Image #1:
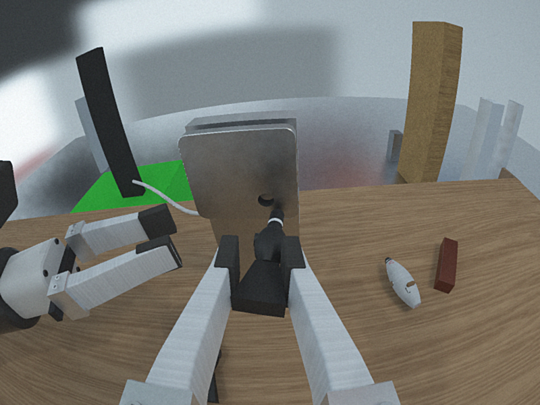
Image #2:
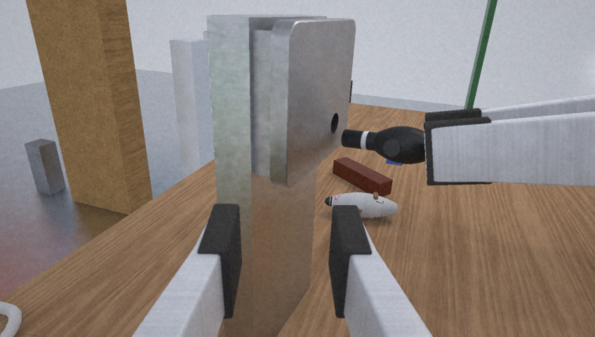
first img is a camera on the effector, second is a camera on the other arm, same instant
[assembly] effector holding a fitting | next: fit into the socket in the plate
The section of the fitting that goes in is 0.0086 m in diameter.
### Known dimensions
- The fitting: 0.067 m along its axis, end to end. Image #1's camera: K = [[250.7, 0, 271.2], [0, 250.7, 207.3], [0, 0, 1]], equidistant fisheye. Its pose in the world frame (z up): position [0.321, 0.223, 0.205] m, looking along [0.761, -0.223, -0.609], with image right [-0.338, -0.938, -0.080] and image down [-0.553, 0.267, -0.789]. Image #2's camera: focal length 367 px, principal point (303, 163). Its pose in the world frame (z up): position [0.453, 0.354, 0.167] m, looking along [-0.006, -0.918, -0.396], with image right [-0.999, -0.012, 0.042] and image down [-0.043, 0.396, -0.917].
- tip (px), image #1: (277, 214)
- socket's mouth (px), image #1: (265, 200)
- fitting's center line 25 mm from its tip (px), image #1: (271, 241)
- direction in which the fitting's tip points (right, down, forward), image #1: [0.14, -0.54, 0.83]
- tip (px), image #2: (344, 137)
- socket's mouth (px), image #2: (334, 123)
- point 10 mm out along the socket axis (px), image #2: (355, 127)
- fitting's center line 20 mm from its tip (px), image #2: (385, 142)
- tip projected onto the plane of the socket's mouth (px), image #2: (338, 136)
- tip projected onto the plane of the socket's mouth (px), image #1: (277, 211)

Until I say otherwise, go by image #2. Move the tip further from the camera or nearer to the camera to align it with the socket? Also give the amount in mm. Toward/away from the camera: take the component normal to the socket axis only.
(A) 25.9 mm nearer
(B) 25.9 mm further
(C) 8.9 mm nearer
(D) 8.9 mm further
C

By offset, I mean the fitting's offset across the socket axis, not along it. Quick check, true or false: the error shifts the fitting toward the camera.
False

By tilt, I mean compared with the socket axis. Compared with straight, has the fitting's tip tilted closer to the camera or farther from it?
Farther from the camera.

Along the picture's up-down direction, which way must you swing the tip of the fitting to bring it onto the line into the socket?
Upward
